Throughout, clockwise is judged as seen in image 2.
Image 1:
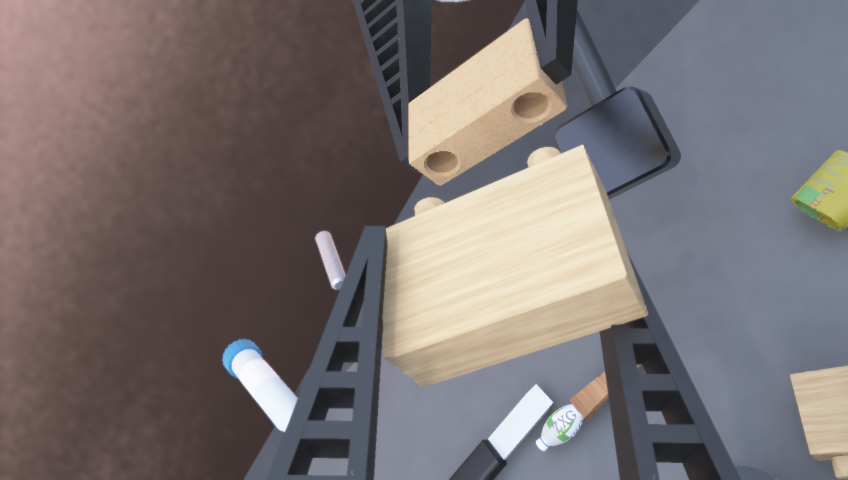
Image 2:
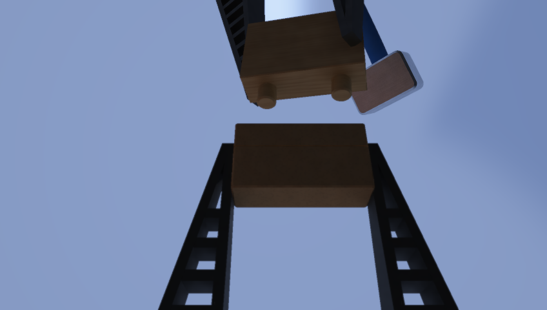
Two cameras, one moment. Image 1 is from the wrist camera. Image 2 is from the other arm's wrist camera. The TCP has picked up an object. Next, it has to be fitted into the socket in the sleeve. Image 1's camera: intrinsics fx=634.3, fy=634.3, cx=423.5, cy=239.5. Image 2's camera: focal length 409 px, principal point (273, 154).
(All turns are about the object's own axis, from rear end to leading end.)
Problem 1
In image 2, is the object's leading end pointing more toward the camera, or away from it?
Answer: Toward

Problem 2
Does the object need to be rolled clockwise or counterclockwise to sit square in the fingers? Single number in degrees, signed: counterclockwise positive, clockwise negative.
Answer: +28
